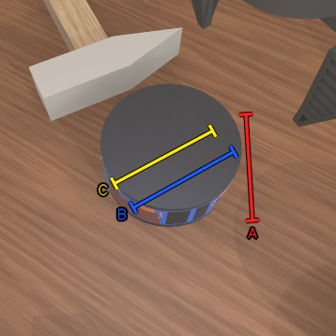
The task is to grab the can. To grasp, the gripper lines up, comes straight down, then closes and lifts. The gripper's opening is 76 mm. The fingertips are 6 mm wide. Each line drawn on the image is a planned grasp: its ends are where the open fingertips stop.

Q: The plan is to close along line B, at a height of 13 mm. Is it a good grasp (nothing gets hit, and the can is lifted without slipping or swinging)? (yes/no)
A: no
